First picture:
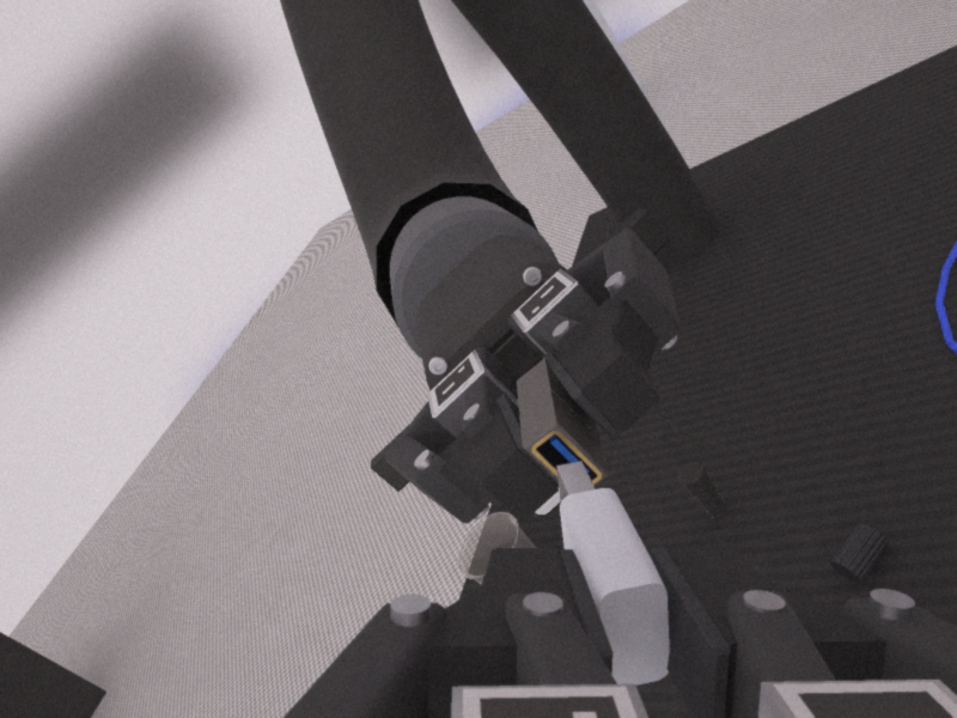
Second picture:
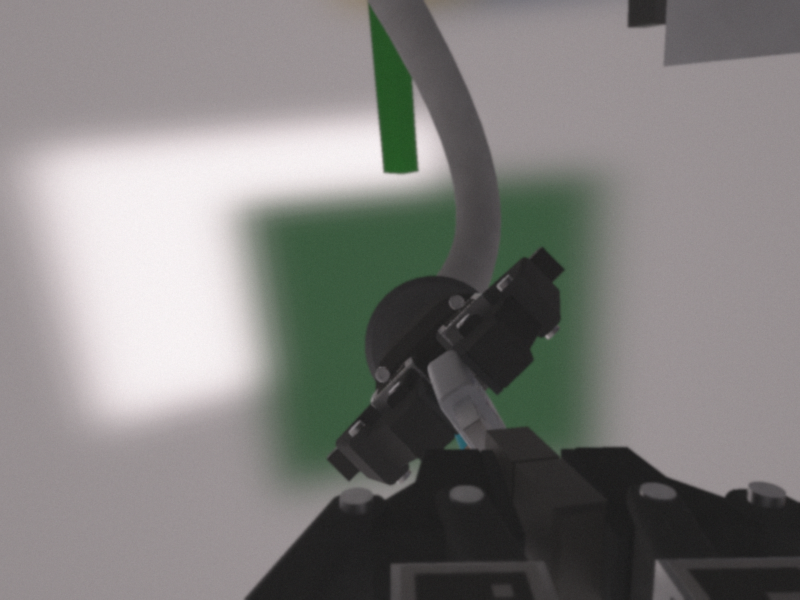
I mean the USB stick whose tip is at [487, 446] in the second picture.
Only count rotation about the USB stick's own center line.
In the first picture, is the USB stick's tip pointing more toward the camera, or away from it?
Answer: Away
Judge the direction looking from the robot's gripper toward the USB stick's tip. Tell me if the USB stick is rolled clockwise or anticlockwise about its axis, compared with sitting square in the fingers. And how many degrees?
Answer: Anticlockwise, 9°
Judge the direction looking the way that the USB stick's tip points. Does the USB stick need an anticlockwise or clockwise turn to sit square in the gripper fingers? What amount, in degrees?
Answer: Clockwise, 9°
